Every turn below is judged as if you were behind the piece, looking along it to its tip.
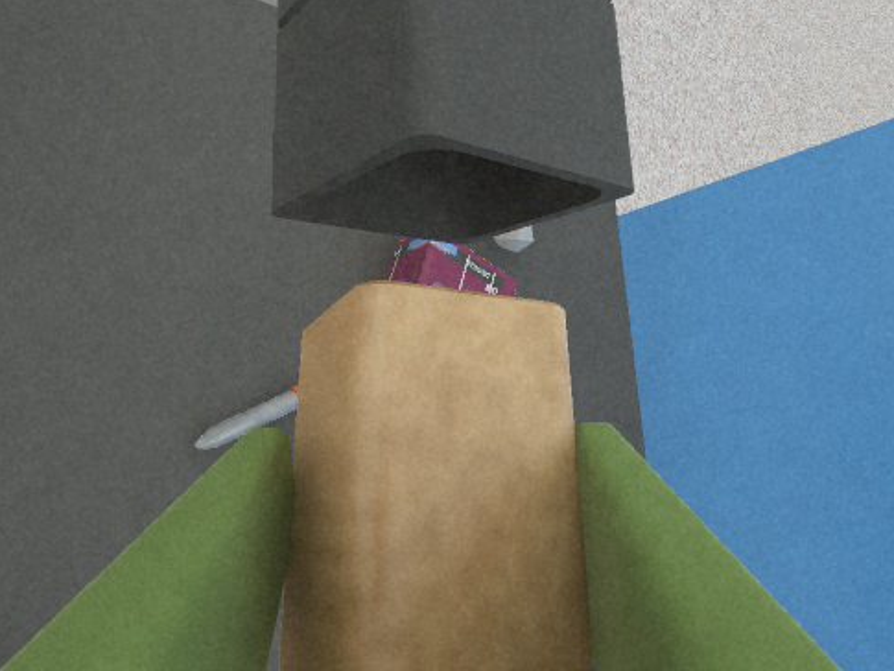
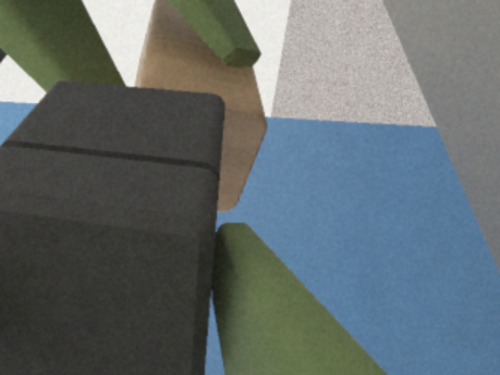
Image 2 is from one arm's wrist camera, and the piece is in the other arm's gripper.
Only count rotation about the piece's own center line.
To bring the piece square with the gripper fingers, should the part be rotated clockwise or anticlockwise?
anticlockwise
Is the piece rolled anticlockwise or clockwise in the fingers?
clockwise
